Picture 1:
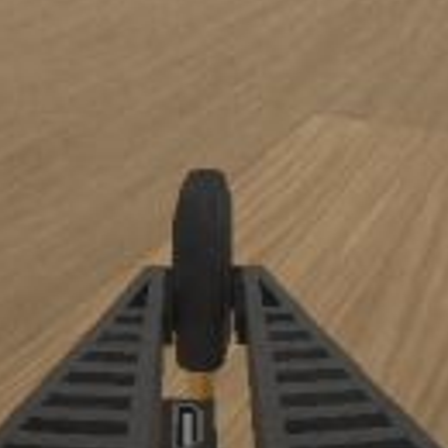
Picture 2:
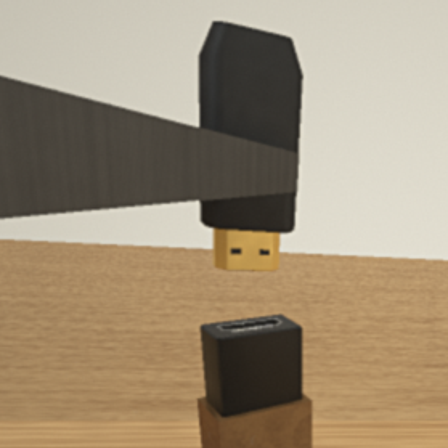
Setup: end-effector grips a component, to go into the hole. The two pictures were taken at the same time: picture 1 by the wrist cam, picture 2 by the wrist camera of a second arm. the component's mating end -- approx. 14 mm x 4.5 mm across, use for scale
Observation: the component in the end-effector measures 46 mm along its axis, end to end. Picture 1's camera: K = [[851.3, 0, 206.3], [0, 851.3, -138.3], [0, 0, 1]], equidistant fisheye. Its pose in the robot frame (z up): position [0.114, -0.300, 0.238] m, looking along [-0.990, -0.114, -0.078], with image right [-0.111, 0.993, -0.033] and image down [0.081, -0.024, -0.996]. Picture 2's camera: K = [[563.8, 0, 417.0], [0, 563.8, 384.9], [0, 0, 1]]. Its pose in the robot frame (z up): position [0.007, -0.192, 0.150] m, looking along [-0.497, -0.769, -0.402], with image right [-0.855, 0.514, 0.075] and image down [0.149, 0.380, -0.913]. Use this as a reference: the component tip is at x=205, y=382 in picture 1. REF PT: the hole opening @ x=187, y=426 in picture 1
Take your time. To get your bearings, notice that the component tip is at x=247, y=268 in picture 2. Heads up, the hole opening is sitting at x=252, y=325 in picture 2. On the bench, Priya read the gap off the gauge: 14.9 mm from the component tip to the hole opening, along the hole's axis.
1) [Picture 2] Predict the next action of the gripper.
Swing the component's tail end 3.9° left, pivoting on its tip. Twist it 9.1° counterclockwise, as seen from its tail end. Move the component 5 mm to the far side. Then slide it straight in.
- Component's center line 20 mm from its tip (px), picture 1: x=204, y=302
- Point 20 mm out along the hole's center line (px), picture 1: x=183, y=358
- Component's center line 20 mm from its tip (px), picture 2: x=249, y=174
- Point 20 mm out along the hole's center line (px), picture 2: x=248, y=241
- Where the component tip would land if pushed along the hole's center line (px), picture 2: x=250, y=331
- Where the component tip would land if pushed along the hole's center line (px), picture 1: x=207, y=432
